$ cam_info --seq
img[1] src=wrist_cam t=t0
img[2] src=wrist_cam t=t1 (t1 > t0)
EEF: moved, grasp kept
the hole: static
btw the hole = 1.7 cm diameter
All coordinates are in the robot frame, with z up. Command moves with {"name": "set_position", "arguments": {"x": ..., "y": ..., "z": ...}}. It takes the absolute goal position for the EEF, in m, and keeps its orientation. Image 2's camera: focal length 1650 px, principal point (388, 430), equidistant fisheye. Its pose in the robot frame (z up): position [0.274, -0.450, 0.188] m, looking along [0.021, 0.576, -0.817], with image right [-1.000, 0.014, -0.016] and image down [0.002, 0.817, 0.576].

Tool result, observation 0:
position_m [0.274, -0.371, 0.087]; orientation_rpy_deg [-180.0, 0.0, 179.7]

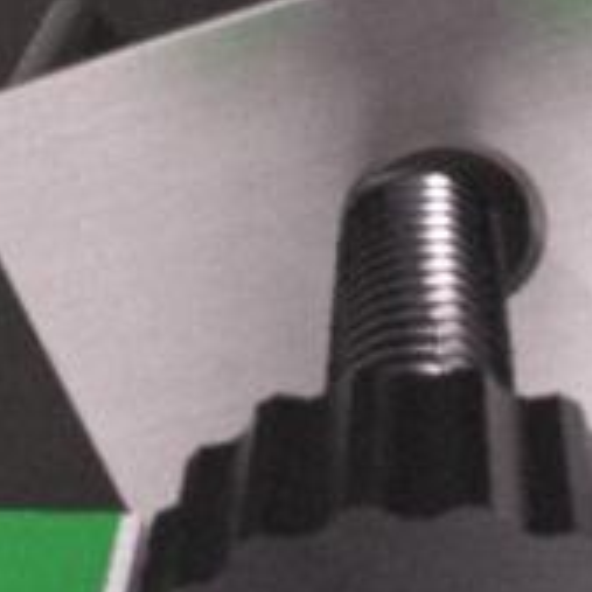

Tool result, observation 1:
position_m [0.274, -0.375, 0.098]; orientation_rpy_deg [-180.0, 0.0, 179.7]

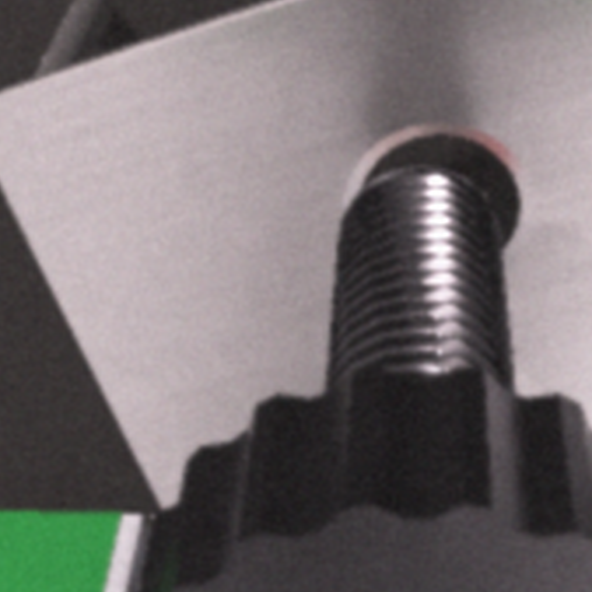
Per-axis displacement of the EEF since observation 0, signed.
[0.000, -0.004, 0.011]

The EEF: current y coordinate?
-0.375 m

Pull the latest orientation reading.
[-180.0, 0.0, 179.7]
